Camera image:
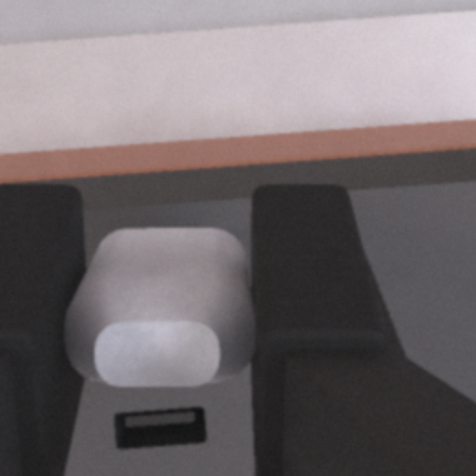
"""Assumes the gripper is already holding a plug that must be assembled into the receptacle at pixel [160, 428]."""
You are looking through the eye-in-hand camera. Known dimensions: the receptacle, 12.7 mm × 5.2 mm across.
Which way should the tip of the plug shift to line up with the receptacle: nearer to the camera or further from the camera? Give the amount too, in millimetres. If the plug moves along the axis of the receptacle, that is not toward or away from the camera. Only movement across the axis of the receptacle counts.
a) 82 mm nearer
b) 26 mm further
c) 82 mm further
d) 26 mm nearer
b

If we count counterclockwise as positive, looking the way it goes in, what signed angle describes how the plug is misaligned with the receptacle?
-4°

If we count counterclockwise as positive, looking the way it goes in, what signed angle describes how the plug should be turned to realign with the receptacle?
4°

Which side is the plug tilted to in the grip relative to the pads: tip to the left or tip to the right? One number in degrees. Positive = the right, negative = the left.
-1

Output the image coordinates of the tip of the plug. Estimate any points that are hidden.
(174,244)

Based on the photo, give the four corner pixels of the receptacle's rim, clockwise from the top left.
(113,413), (204,406), (207,443), (116,450)

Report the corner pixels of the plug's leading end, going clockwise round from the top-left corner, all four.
(129,228), (218,227), (218,260), (130,261)

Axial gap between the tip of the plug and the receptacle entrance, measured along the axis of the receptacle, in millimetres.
3 mm

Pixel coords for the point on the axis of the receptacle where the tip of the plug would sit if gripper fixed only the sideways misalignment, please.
(159,435)

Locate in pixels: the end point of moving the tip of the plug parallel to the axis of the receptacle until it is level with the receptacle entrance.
(174,240)
